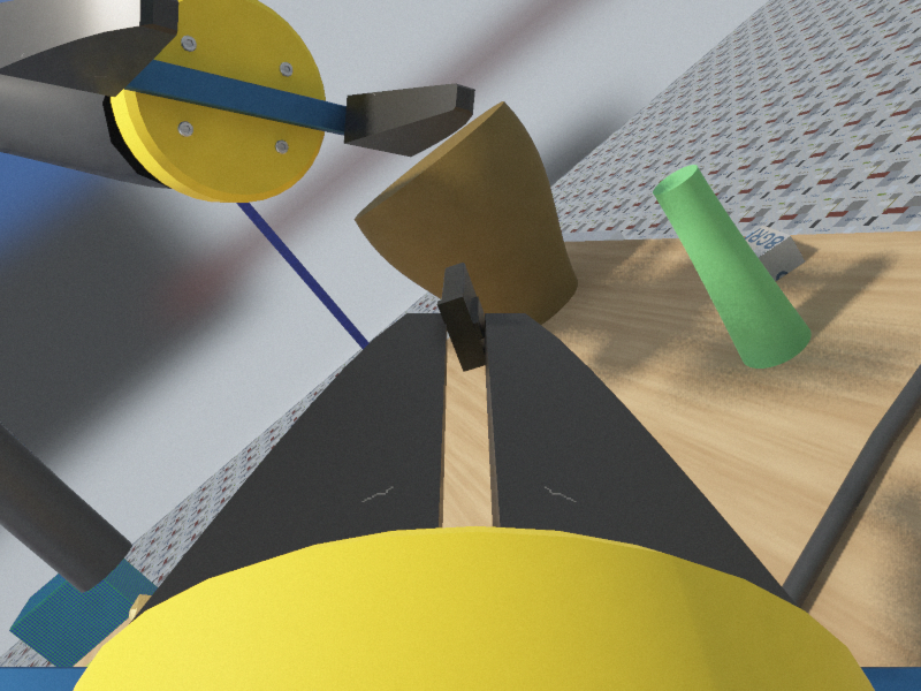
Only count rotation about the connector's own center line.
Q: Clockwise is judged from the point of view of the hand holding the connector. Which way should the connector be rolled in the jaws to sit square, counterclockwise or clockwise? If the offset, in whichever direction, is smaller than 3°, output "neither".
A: Clockwise

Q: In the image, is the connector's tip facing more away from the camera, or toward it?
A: Away

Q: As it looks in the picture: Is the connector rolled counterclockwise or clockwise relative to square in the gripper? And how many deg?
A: Counterclockwise, 19°
